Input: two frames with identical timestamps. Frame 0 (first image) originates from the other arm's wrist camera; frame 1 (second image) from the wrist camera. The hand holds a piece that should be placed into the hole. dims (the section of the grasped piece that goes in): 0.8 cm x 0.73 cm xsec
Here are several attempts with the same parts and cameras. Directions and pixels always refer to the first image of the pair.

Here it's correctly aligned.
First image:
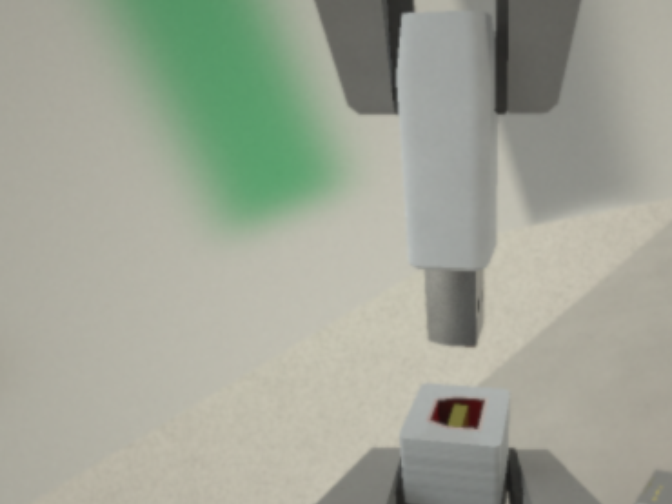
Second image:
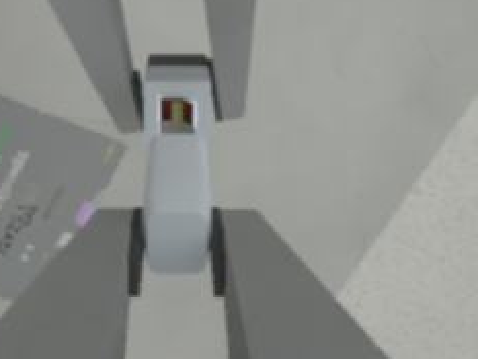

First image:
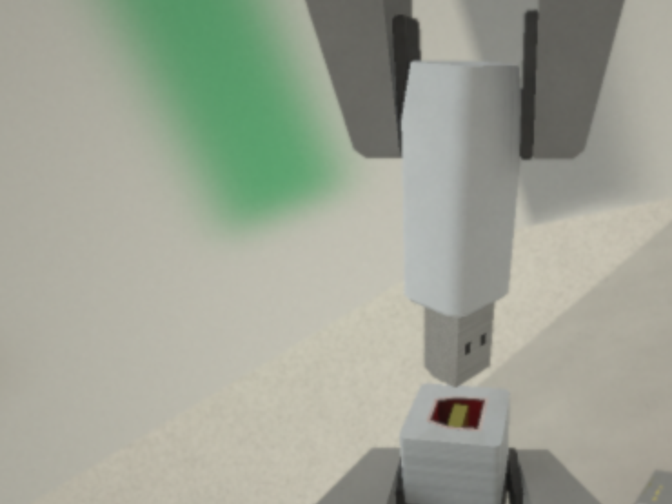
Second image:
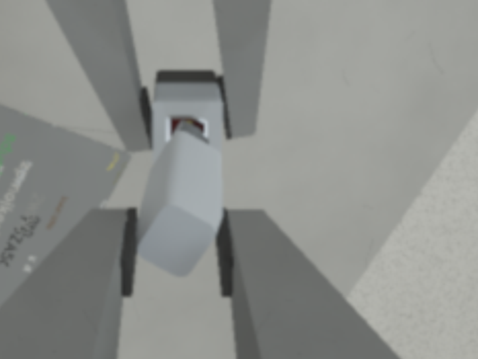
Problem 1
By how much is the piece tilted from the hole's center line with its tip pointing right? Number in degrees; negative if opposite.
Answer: -3
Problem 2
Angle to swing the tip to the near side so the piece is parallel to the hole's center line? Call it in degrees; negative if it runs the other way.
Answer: +2
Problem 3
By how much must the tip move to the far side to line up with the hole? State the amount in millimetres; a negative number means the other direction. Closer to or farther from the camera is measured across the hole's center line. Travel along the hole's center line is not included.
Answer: +1.9
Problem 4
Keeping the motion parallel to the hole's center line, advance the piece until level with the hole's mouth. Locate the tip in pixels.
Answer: (455, 418)

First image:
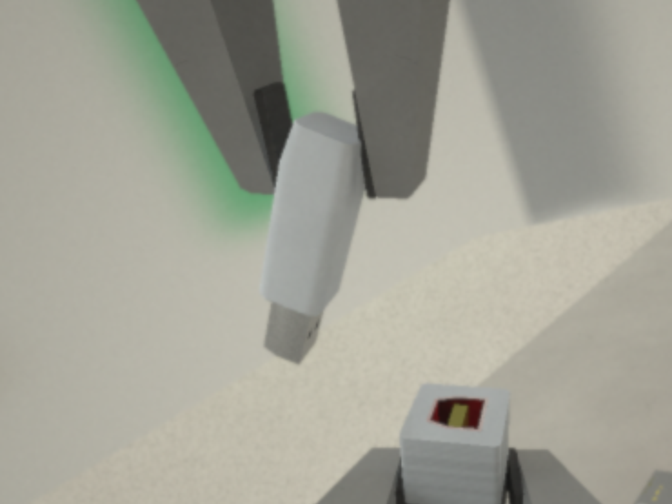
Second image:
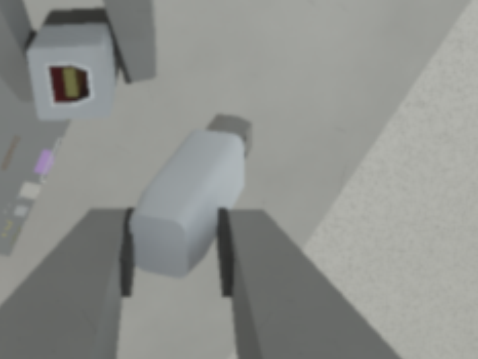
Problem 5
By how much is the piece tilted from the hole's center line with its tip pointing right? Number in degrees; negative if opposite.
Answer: -19
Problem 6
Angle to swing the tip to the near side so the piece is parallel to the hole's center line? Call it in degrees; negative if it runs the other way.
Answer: +11
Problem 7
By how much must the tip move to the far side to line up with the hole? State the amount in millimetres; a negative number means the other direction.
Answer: -22.0
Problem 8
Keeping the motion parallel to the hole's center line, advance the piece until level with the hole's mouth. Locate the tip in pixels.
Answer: (292, 366)

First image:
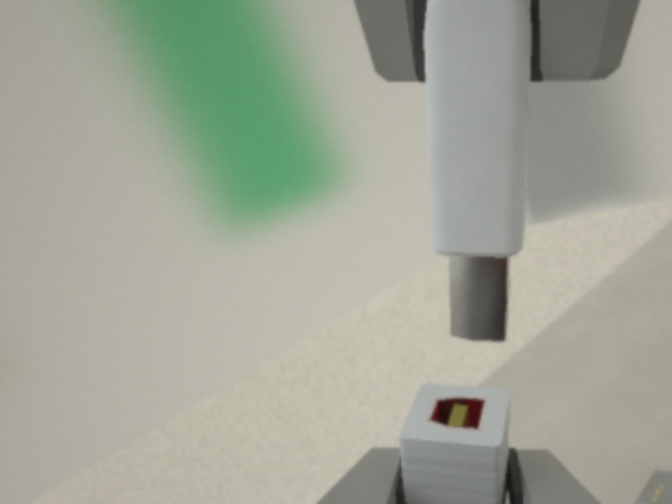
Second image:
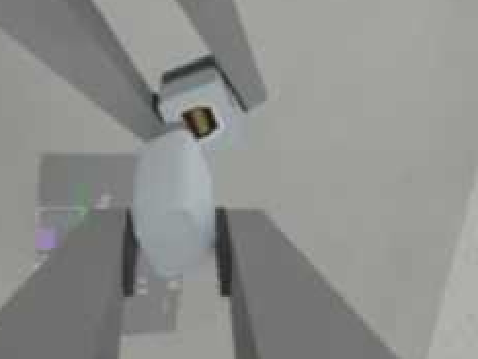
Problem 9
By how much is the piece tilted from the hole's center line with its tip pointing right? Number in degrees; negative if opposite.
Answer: 0
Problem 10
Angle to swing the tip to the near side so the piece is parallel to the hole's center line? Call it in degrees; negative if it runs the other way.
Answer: 0
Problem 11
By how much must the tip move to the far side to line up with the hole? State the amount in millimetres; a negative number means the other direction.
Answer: +5.8
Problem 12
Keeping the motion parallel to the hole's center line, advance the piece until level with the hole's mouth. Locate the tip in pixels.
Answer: (480, 433)
